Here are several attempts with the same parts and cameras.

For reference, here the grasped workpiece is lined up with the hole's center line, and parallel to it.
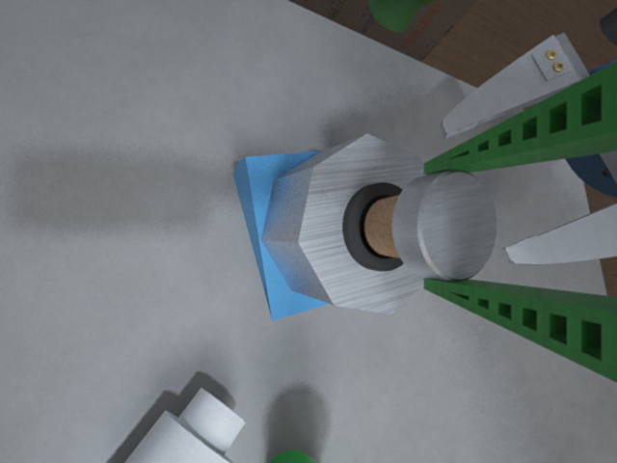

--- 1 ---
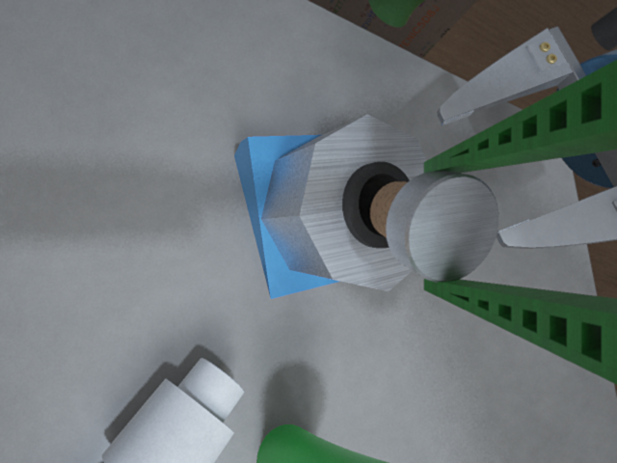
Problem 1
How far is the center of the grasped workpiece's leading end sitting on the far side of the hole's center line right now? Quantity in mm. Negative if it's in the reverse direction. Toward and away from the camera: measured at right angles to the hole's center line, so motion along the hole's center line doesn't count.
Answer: +1.1
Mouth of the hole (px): (384, 204)
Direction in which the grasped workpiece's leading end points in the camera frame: [-0.30, -0.24, 0.92]

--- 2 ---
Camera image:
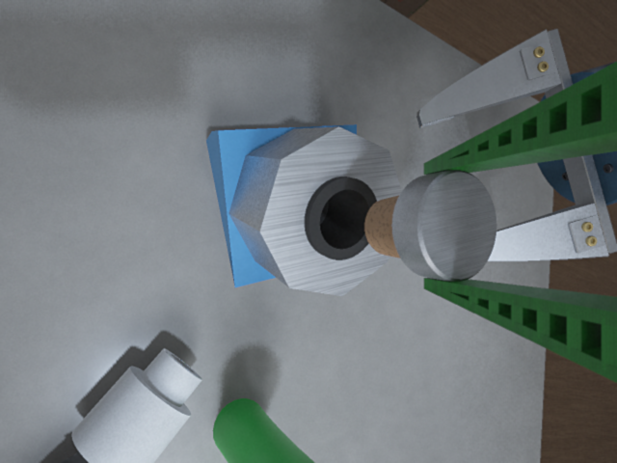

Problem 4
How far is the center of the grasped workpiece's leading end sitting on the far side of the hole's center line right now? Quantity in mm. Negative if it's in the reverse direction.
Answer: +9.1
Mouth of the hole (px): (345, 219)
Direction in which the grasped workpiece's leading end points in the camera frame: [-0.46, 0.00, 0.89]

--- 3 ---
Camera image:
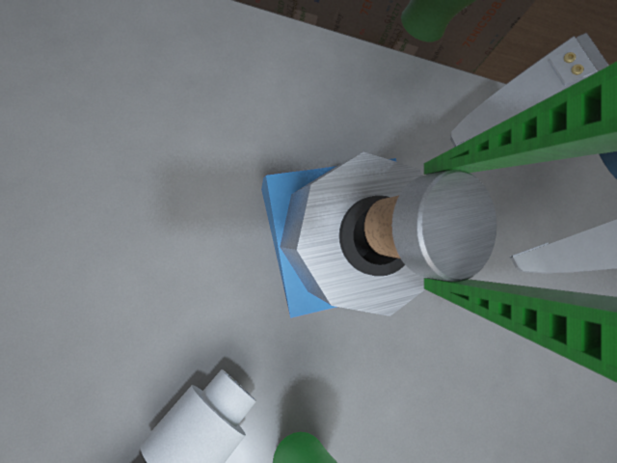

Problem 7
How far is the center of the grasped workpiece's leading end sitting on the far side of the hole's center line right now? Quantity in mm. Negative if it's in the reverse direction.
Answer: -4.5
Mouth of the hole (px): (380, 235)
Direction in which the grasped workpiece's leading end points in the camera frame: [-0.46, 0.00, 0.89]

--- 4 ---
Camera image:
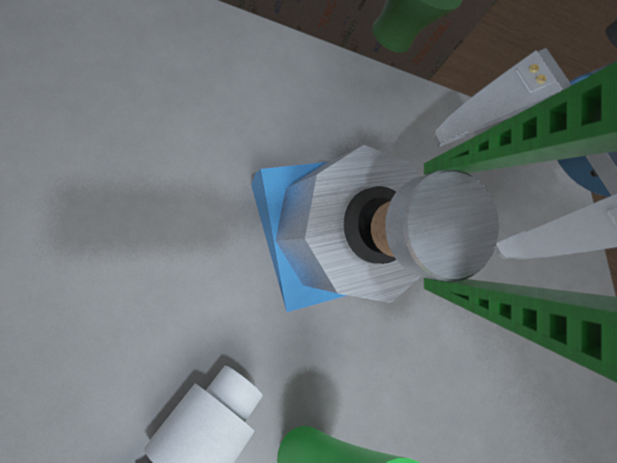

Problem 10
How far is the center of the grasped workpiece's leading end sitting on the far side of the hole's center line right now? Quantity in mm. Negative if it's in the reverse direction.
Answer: -7.6
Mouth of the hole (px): (382, 224)
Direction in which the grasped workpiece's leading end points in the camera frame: [-0.28, 0.02, 0.96]

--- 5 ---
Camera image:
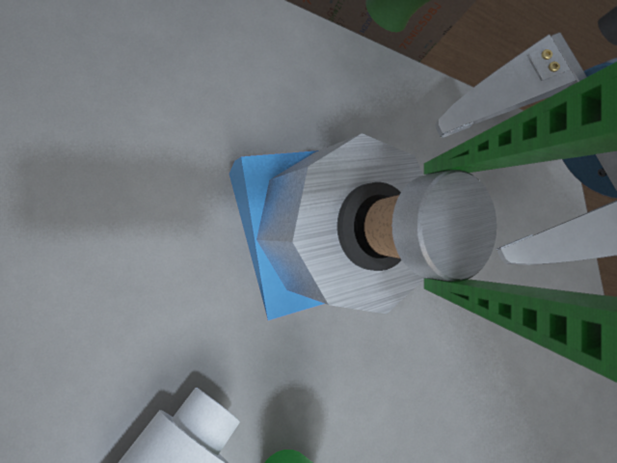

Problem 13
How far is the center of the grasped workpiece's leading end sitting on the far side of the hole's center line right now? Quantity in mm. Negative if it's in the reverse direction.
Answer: +1.9
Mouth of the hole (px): (380, 226)
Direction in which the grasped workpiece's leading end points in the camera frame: [-0.46, 0.00, 0.89]
